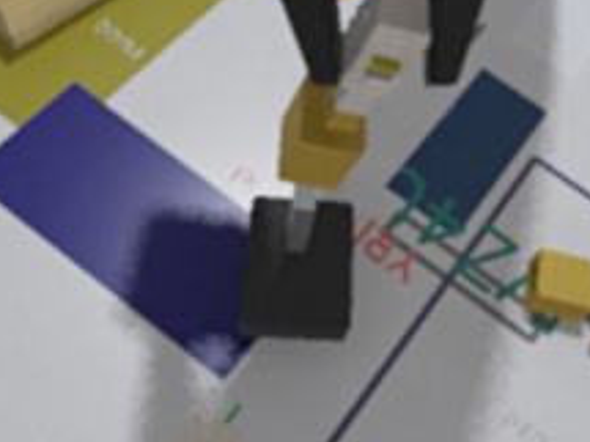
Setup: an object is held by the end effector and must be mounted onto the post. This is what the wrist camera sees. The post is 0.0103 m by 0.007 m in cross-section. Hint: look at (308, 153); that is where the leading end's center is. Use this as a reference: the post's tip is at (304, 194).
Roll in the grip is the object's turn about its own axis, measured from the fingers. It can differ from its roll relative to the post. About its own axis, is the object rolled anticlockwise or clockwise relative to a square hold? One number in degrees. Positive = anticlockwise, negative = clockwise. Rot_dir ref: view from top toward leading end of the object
0
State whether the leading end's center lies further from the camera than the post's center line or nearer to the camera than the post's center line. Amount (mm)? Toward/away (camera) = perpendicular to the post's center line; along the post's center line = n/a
8 mm nearer
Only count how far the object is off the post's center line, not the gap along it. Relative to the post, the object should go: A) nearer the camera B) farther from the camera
B
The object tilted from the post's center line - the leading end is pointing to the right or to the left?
Left
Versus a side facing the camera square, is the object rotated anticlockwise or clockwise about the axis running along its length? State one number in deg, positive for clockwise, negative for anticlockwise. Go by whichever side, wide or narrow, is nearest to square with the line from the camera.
-25
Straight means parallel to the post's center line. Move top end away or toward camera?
toward
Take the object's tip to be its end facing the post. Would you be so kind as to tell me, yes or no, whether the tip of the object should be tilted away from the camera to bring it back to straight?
Yes
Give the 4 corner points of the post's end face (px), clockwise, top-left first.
(294, 178), (316, 180), (315, 210), (292, 208)
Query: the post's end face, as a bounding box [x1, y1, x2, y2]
[292, 178, 316, 210]
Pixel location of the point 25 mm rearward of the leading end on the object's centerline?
(338, 106)
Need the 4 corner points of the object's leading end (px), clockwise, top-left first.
(281, 115), (339, 127), (336, 192), (275, 181)
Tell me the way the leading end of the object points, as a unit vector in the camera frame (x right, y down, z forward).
[-0.38, 0.45, 0.81]
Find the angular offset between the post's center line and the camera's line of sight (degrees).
26
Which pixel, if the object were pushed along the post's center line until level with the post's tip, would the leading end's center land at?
(296, 216)
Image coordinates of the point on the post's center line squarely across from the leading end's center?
(318, 128)
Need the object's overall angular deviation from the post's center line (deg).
12
